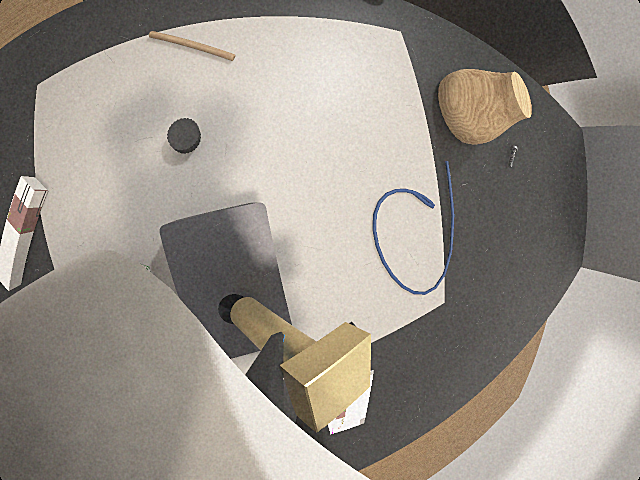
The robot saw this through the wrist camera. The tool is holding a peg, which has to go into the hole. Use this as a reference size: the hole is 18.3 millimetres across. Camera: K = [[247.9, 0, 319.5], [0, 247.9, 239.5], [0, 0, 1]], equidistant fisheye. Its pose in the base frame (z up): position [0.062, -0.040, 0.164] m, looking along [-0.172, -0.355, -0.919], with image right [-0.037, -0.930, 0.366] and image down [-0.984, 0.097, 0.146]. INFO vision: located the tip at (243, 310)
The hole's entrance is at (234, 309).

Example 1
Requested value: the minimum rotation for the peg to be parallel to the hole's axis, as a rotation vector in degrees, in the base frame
[-21, 3, 0]
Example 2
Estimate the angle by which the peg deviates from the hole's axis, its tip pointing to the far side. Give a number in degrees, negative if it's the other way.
-4
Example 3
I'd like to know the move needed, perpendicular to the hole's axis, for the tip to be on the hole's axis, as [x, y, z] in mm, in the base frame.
[-0.4, 4.9, 0.0]
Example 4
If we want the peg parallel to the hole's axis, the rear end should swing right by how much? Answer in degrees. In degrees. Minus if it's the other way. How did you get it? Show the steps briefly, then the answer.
Tip at (243, 310)
50 mm back along its center line: (302, 358)
If it were straight, that would be at (257, 367)
The difference has a component of 47.6 px right
At about 2.66 px/mm, that's 47.6 / 2.66 = 17.9 mm
Its rear end leans asin(17.9 / 50) = 21° that way, so its tip points left
Answer: -21
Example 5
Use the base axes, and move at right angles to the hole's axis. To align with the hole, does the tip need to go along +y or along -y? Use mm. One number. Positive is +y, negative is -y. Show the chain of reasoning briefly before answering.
Move right ≈ -4.9 mm, along [0.00, -1.00, 0.00]
Move to the far side ≈ 0.4 mm, along [-1.00, 0.00, 0.00]
y: -4.9 × -1.0 + 0.4 × 0.0 = 4.9 mm
Answer: 4.9
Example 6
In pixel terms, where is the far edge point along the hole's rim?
(237, 324)
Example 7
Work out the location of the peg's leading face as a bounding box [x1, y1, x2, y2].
[232, 299, 254, 322]
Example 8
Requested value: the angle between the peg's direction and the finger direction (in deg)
43
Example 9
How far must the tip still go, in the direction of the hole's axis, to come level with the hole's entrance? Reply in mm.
4.3 mm
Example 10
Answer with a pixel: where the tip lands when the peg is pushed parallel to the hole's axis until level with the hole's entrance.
(243, 307)
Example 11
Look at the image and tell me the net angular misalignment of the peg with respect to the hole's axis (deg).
21
